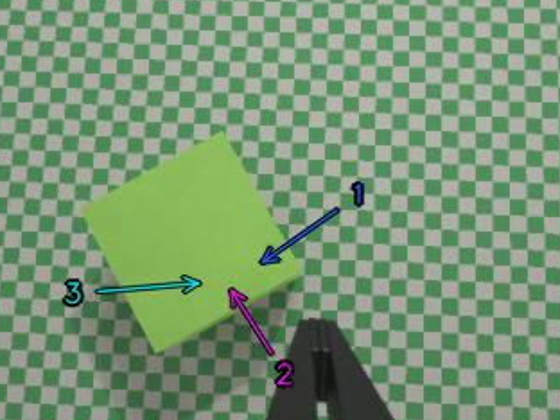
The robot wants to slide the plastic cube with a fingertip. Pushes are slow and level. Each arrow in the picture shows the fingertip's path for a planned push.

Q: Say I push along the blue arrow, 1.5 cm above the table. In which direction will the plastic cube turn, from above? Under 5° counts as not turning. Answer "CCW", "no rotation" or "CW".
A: CW
